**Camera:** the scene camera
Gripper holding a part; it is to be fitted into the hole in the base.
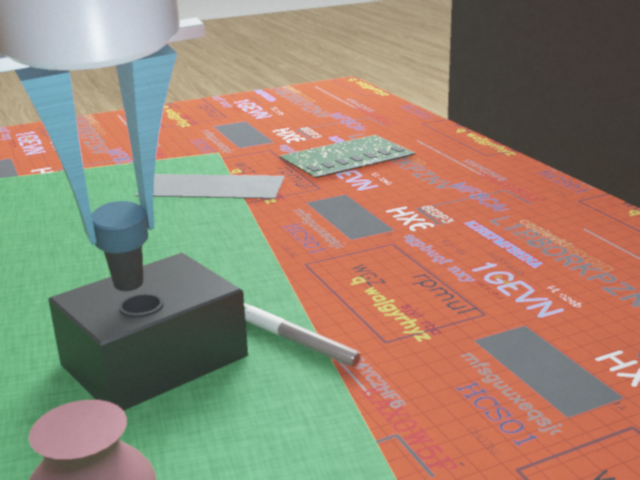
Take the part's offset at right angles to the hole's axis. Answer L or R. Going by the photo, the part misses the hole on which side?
L
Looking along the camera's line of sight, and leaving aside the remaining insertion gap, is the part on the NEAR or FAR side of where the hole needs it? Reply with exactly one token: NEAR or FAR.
FAR
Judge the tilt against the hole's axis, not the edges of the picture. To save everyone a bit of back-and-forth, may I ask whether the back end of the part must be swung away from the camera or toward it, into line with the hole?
Away
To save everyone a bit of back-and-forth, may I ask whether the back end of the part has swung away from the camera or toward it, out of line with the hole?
Toward
